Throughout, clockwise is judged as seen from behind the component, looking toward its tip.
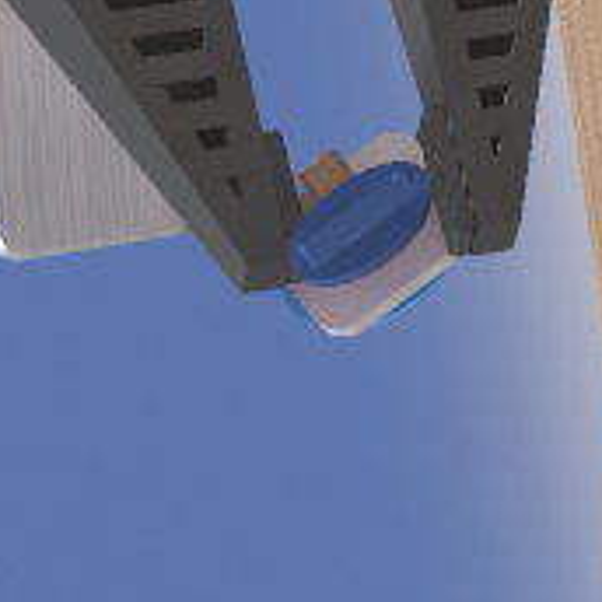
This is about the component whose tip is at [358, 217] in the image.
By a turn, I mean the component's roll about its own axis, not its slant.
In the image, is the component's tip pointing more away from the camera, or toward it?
toward
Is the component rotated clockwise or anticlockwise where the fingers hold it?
clockwise
